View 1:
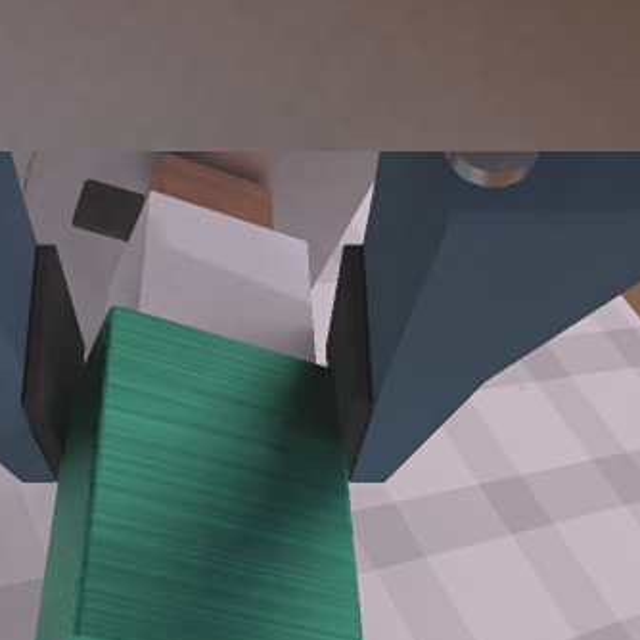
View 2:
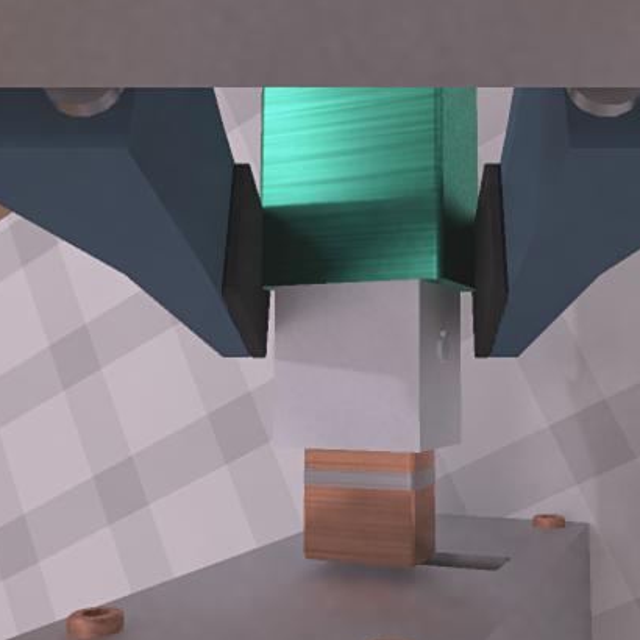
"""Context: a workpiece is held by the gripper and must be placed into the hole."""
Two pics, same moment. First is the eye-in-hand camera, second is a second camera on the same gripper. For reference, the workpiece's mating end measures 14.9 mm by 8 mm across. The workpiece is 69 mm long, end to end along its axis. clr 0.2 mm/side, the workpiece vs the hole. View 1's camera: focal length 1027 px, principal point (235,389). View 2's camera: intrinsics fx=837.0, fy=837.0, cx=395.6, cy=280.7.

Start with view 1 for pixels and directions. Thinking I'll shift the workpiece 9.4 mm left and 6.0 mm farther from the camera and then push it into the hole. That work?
Yes. It's already straight, so go ahead.

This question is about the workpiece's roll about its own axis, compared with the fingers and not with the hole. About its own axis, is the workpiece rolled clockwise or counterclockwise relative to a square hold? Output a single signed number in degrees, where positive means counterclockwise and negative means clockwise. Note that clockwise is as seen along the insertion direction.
-22
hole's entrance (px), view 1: (133,218)
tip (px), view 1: (208,193)
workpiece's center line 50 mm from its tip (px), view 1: (198,514)
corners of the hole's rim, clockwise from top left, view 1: (85,177), (198,211), (178,257), (70,226)
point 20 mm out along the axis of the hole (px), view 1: (122,323)
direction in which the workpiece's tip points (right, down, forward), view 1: [0.00, -0.74, 0.68]
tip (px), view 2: (369,557)
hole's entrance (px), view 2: (447,559)
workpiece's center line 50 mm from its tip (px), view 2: (371,164)
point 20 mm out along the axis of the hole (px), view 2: (446,404)
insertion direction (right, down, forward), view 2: [0.00, 0.99, -0.12]
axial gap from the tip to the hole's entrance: 1.3 mm
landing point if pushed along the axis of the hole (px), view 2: (369,568)
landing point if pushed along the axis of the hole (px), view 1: (208,187)
